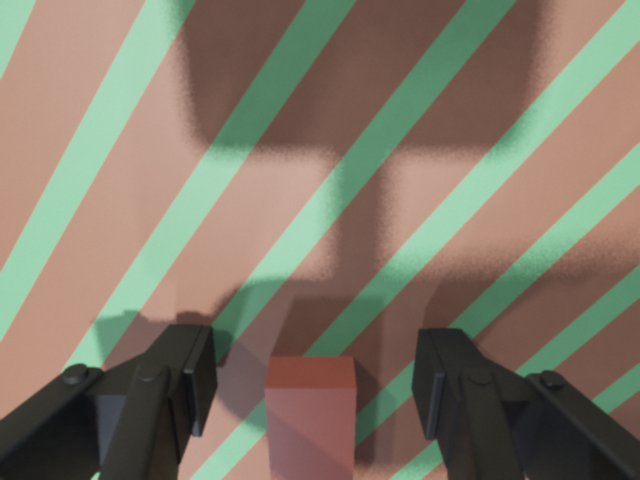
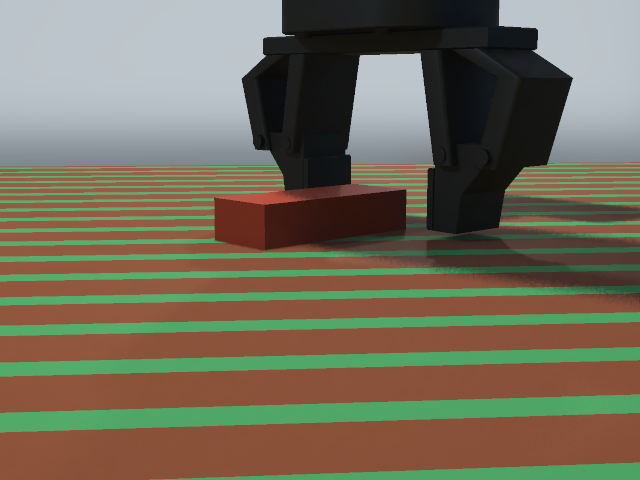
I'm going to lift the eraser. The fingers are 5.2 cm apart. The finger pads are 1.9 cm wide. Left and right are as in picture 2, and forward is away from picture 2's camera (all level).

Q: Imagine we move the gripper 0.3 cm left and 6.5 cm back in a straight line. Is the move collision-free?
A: No
